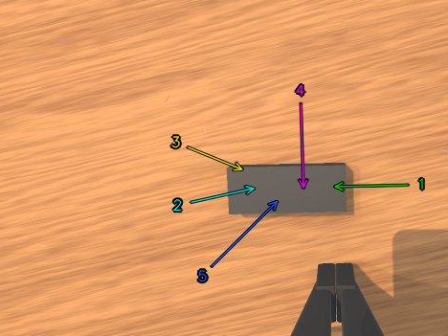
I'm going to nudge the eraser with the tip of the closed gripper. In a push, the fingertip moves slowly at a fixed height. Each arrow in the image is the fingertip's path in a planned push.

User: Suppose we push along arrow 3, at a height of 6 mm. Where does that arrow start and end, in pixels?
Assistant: From [187, 147] to [241, 169]

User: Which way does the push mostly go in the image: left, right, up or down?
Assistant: right

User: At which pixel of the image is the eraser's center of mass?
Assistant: [288, 187]

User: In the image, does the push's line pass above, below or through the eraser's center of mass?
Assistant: Through it

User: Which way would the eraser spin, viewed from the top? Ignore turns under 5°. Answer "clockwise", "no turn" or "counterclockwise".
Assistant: no turn
